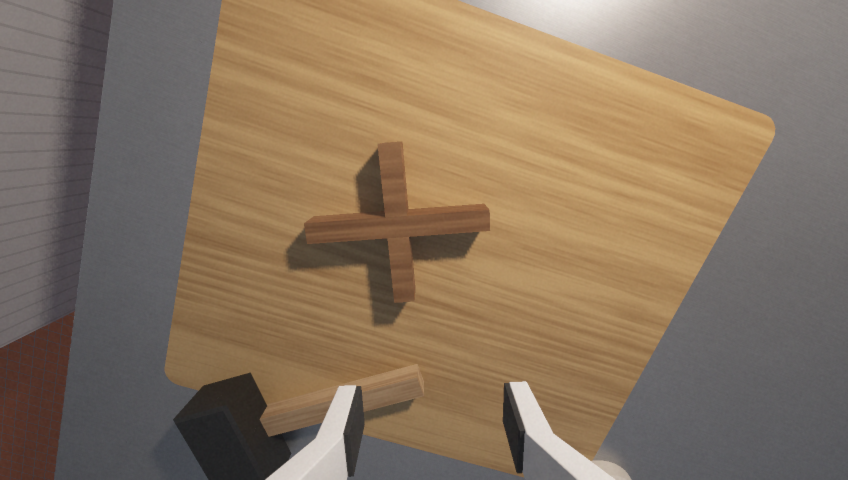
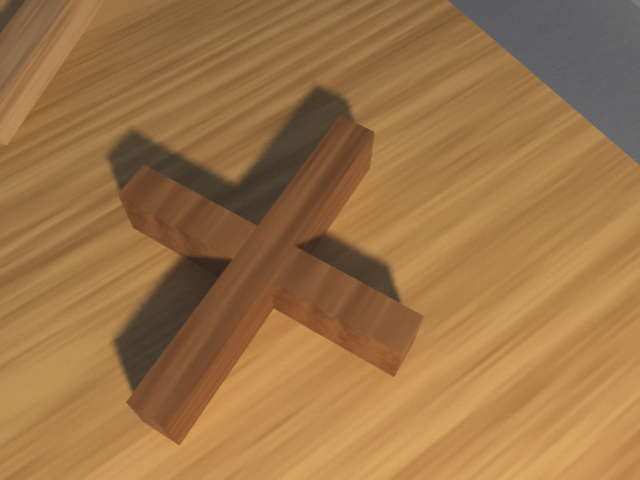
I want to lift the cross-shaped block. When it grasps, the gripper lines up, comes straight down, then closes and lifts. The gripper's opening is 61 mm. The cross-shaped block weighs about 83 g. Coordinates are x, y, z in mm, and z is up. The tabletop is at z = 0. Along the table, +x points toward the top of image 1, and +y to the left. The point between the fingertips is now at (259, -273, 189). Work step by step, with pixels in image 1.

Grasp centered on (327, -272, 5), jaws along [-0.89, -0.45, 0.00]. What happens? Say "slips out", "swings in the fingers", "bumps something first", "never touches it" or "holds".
Open fingertips: (412, 156) and (443, 219)
Their height above the table: 5 mm
Way in: a finger hits the cross-shaped block at (399, 162).
Answer: bumps something first
